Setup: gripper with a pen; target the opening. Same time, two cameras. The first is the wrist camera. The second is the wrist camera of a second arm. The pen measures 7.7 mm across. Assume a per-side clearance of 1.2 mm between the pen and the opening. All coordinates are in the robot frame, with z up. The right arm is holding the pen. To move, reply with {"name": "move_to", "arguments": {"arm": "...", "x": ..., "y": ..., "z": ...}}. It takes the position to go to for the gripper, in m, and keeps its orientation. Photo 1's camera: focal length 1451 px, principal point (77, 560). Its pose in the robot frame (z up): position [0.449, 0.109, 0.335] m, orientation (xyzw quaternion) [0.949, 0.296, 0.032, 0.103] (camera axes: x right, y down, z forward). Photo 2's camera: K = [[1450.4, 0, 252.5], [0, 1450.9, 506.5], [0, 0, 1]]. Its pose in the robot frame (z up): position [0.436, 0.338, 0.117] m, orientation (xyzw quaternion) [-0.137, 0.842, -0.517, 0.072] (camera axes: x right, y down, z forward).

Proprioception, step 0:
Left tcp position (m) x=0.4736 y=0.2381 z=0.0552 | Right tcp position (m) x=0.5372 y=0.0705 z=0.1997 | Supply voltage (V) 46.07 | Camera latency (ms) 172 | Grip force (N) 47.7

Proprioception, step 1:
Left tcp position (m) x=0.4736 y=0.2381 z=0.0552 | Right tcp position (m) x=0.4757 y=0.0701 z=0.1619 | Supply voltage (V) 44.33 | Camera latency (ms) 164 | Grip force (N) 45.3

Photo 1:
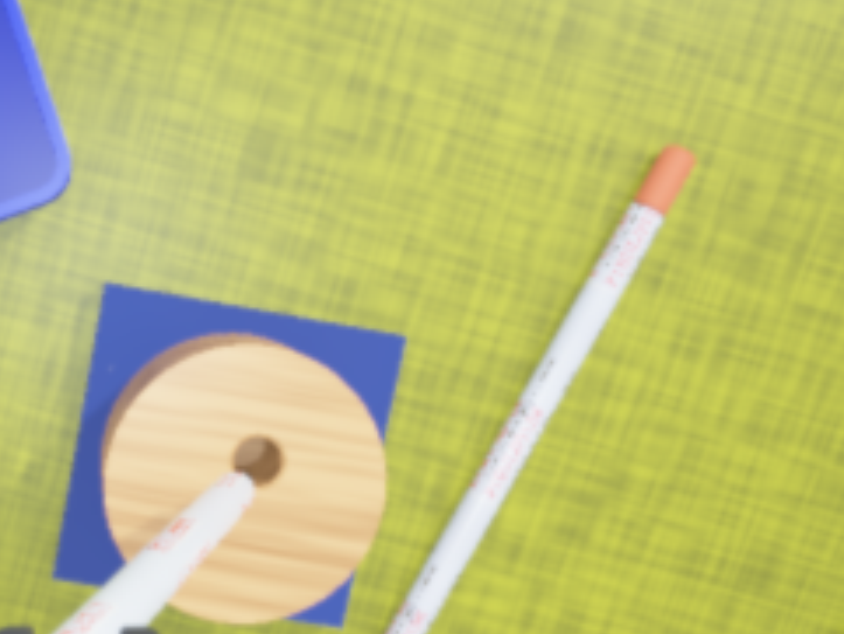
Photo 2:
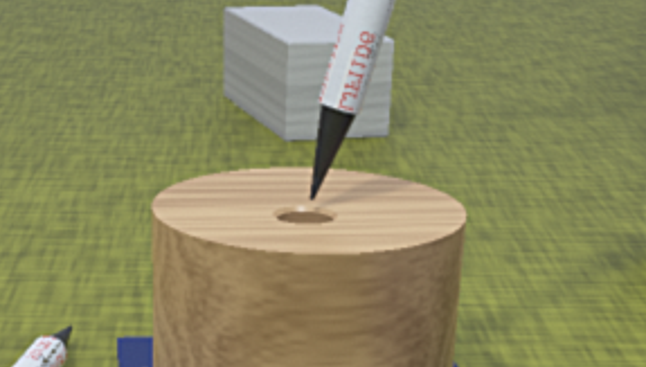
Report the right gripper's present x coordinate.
0.4757 m
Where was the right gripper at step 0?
x=0.5372 y=0.0705 z=0.1997
